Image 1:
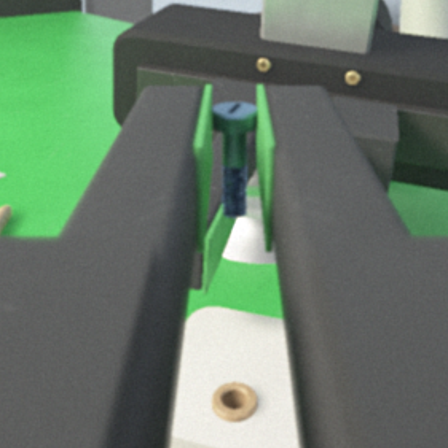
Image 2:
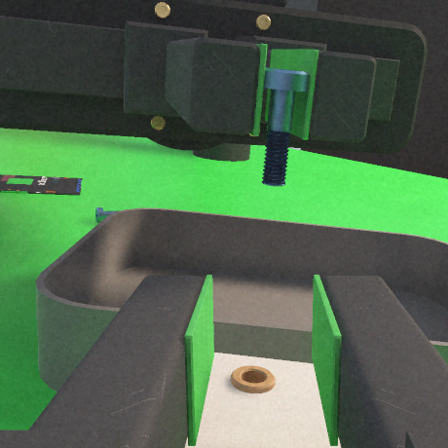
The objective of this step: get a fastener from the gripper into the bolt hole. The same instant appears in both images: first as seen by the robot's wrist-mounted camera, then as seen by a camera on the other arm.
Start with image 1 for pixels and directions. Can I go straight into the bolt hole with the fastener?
Yes. It's lined up and straight, so slide it straight in.
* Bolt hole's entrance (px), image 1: (234, 397)
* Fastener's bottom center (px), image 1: (234, 213)
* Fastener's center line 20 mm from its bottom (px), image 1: (234, 118)
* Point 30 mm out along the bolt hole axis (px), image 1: (234, 276)
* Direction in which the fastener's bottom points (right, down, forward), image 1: [0.00, 0.97, 0.24]
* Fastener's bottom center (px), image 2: (273, 184)
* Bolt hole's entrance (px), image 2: (253, 375)
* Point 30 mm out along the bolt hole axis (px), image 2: (266, 250)
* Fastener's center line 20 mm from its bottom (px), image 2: (284, 81)
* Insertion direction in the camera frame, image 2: [-0.10, 0.94, 0.32]
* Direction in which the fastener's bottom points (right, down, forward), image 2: [-0.10, 0.94, 0.32]
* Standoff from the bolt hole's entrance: 44.2 mm
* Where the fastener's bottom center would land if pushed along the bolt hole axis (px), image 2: (253, 375)
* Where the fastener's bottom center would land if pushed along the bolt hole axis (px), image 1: (234, 397)
